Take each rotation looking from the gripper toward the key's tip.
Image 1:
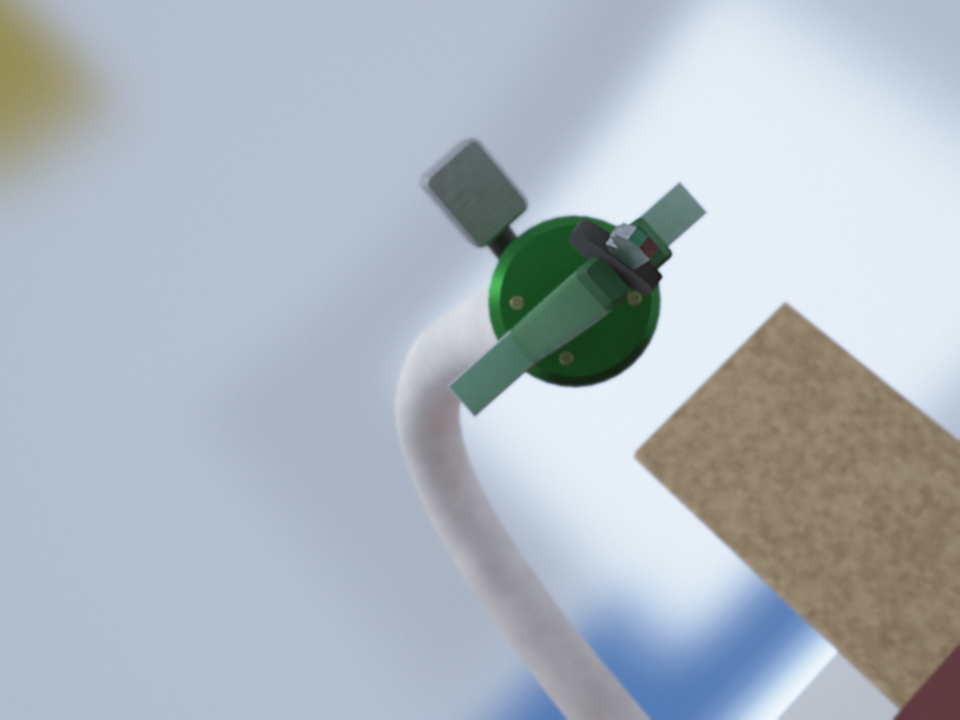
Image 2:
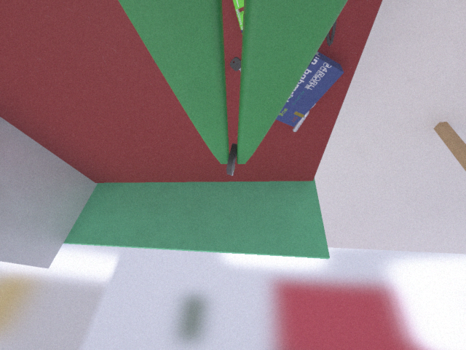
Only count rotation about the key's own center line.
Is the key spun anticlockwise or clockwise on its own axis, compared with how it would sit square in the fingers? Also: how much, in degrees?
clockwise, 12°

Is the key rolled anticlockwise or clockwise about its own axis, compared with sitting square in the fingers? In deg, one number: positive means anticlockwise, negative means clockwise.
-12

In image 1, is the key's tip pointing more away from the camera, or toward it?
toward
